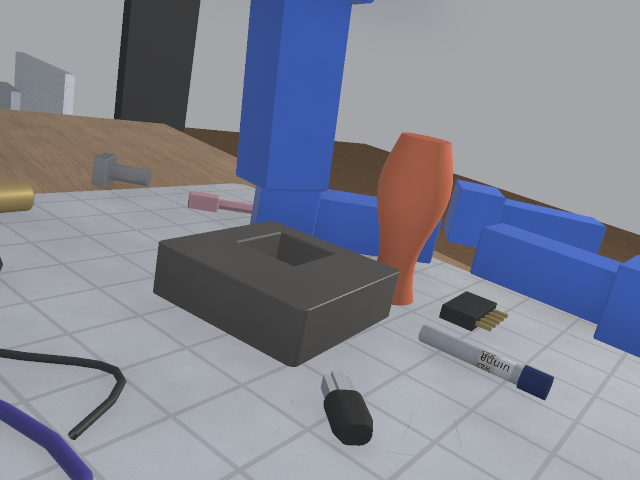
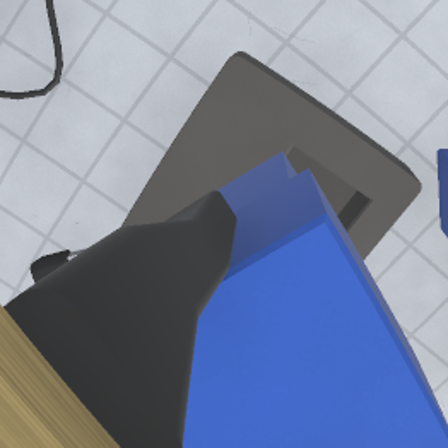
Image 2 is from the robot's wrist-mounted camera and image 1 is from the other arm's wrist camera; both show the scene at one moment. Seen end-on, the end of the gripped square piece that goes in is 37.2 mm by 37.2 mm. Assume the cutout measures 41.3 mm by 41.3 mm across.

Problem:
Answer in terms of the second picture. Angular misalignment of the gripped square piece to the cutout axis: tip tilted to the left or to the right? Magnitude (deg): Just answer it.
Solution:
Left, 2°
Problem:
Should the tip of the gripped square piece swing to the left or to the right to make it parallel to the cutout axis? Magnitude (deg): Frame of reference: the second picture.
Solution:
Right, 2°
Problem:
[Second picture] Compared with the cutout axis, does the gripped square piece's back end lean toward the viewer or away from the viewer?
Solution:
Toward
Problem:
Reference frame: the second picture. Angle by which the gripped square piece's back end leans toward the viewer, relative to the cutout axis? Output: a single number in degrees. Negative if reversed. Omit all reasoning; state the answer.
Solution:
+4
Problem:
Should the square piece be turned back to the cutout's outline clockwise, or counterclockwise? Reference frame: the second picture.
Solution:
counterclockwise
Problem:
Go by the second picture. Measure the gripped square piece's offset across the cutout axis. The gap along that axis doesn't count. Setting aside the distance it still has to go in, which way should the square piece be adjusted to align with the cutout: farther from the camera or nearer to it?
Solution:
Farther
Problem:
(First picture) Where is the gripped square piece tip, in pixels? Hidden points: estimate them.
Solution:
[280, 184]
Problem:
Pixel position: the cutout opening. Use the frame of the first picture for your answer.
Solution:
[287, 247]
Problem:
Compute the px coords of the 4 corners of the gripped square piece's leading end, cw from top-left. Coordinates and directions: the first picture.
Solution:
[238, 177], [293, 178], [324, 191], [266, 191]
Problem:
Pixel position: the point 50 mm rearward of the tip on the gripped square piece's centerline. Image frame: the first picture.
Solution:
[291, 89]
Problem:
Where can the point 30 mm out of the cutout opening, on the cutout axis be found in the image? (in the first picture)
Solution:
[296, 198]
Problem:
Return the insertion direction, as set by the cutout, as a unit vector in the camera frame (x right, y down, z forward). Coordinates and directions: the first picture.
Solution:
[-0.19, 0.94, 0.28]
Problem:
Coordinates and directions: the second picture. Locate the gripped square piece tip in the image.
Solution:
[265, 217]
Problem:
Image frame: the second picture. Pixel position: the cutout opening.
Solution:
[304, 210]
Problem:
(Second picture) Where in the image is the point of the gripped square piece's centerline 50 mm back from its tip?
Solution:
[266, 258]
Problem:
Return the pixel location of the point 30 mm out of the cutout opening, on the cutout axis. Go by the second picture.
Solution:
[307, 232]
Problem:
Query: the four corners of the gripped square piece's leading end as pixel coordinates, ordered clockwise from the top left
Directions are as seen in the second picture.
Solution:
[200, 203], [281, 155], [328, 232], [250, 277]
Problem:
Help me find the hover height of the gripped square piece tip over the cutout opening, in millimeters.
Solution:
40.4 mm
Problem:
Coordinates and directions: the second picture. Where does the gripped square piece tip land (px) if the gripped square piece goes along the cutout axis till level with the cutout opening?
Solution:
[267, 188]
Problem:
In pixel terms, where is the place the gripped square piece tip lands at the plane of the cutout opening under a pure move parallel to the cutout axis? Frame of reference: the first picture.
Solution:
[268, 253]
